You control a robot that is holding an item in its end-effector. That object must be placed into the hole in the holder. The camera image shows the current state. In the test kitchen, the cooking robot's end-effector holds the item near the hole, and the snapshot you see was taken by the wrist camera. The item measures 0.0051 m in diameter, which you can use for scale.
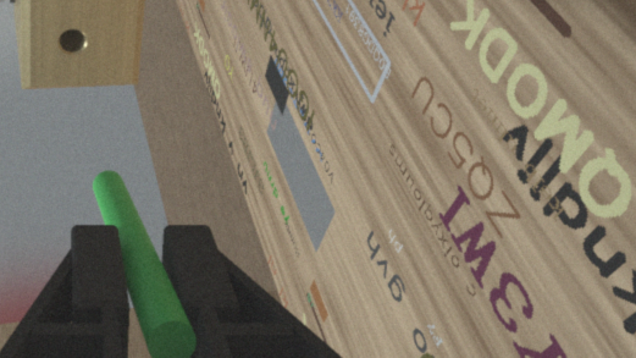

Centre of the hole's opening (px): (72, 42)
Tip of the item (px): (108, 185)
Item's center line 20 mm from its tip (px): (131, 243)
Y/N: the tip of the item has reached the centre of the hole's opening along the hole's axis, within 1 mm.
No
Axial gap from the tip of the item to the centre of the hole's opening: 48.9 mm
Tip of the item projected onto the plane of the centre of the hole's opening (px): (72, 43)
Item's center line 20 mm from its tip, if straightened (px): (132, 281)
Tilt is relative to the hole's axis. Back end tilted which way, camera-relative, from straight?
Toward the camera.
